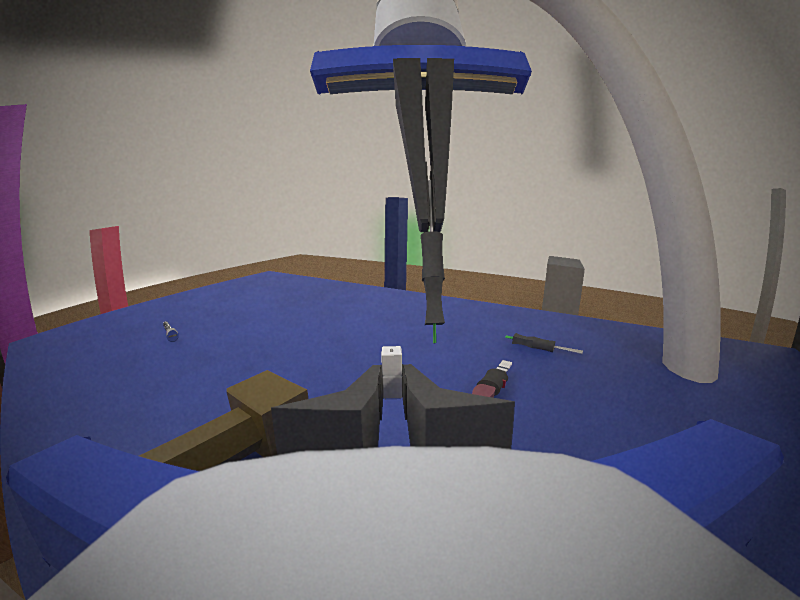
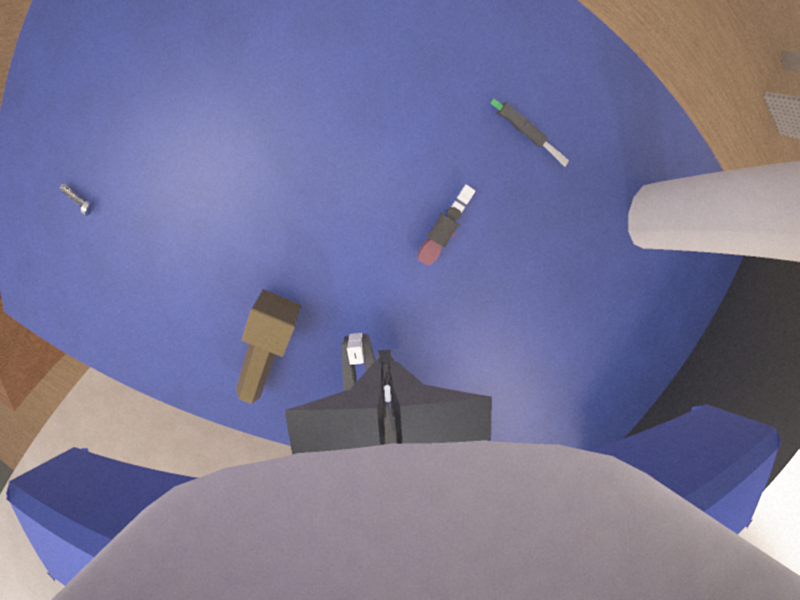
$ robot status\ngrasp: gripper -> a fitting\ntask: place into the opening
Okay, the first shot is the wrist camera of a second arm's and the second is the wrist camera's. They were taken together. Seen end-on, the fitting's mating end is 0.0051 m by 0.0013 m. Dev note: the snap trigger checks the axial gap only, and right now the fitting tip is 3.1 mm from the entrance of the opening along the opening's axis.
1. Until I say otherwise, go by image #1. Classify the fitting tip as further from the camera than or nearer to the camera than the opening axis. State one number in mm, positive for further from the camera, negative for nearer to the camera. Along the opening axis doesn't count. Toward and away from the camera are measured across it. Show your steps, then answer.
Image #1: tip at (434, 343), opening at (391, 350)
Image #2: tip at (385, 355), opening at (355, 355)
Let g be the gap along the axis, d the offset away from image #1's camera, and s the offset to the right in image #1
s ≈ 20.9 mm
In image #1 it looks 2.8 mm out along the axis: 0.95 g + 0.3 d - 0.02 s = 2.8
In image #2 it looks -2.2 mm out along the axis: 0.5 g - 0.85 d - 0.14 s = -2.2
Solving: g = 3.1 mm, d = 1.0 mm
Answer: 1.0
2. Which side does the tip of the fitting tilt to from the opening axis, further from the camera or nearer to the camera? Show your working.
If it were straight, the fitting would be seen about 73° from end-on
It's seen about 92° from end-on
Its rear end leans 92 - 73 = 19° further from the camera, so its tip points nearer to the camera
Answer: nearer
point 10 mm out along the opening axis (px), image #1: (391, 330)
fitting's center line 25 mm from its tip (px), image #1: (433, 292)
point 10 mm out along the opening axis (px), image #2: (354, 363)
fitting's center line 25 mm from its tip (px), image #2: (385, 363)
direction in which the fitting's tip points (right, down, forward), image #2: [-0.05, -0.01, 1.00]
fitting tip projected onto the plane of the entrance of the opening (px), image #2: (384, 353)
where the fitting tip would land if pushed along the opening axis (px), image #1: (434, 349)
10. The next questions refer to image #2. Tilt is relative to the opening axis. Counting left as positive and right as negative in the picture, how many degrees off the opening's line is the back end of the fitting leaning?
2°
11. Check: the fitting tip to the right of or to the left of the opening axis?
right
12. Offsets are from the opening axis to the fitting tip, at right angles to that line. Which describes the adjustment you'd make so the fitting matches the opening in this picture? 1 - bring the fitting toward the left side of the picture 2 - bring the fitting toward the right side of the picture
1
